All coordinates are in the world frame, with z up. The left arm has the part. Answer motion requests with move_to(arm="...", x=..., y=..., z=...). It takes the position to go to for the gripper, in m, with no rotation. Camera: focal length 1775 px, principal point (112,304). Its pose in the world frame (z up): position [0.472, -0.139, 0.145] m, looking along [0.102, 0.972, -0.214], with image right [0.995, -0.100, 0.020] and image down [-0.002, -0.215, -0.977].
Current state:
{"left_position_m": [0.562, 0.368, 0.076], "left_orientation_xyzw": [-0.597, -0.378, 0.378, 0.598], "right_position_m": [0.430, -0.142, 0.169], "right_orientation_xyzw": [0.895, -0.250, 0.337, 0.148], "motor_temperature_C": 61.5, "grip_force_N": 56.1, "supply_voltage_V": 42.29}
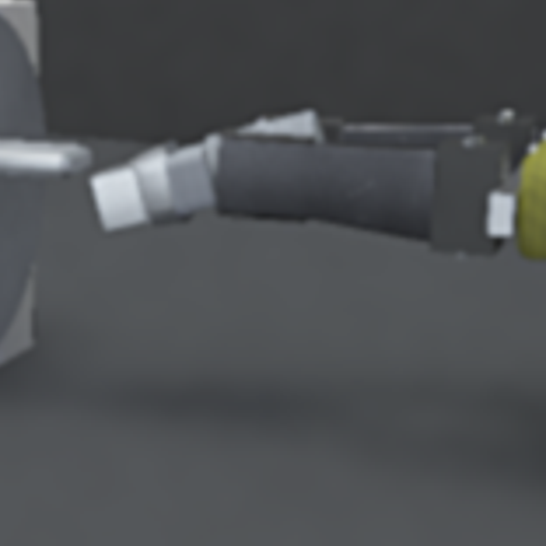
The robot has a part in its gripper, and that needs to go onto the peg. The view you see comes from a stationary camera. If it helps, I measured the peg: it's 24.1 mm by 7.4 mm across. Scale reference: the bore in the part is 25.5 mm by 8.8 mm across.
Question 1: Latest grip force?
56.1 N
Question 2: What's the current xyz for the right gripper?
[0.430, -0.142, 0.169]
